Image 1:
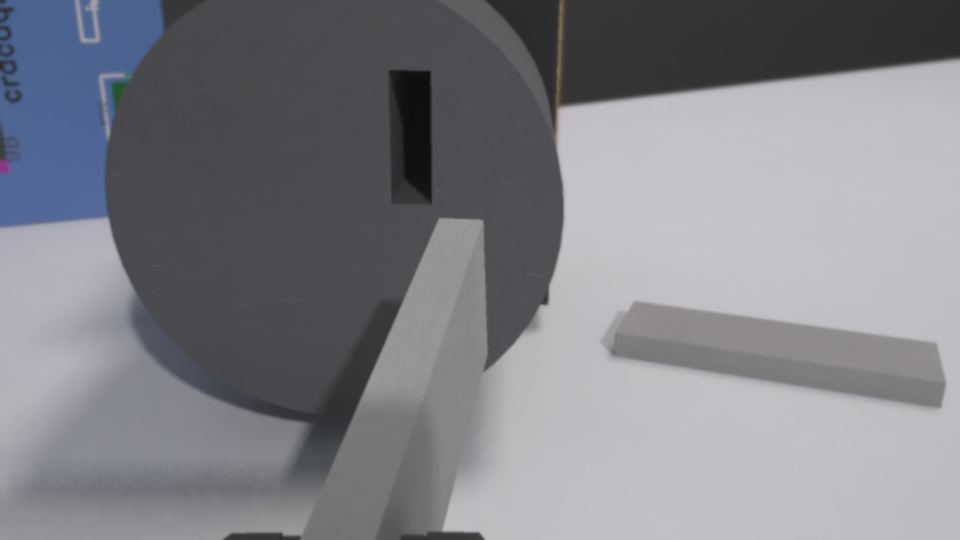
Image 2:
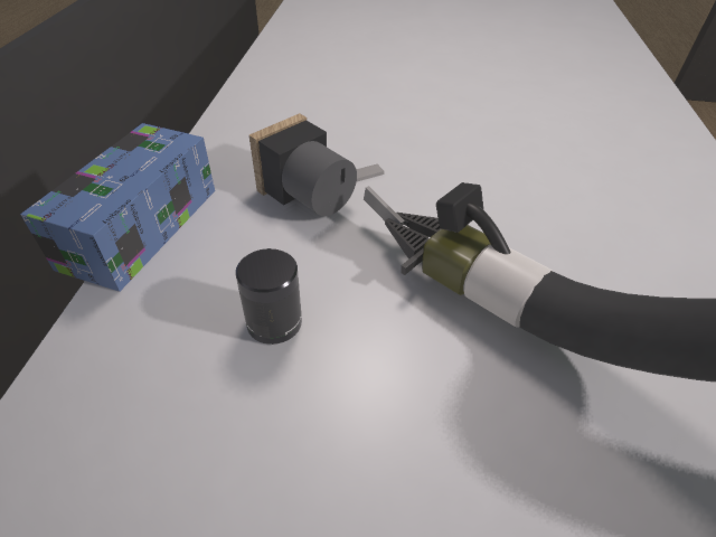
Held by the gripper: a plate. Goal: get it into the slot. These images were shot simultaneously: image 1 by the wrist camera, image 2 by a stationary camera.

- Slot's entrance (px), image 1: (410, 139)
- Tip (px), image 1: (464, 287)
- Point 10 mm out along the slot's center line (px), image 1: (403, 152)
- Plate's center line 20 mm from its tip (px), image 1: (435, 377)
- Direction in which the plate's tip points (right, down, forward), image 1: [0.15, -0.49, 0.86]
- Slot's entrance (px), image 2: (342, 176)
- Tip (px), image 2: (366, 192)
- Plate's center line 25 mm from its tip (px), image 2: (378, 205)
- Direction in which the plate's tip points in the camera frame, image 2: [-0.61, -0.68, 0.41]
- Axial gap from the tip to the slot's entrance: 29.9 mm
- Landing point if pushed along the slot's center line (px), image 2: (348, 181)
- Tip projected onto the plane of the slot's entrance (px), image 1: (474, 222)

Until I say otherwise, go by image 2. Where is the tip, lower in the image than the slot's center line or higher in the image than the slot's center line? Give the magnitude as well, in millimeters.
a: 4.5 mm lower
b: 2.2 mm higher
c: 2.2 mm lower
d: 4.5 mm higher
c

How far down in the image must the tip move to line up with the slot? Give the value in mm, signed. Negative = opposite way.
-2.2

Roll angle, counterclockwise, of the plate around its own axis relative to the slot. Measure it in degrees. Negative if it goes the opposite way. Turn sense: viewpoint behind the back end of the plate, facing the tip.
1

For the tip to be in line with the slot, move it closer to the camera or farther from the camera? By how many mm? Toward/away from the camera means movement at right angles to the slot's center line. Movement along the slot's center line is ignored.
16.8 mm closer

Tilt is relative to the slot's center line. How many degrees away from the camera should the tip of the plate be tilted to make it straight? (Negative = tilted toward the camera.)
2°

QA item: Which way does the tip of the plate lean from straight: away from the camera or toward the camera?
The tip leans 2° toward the camera.
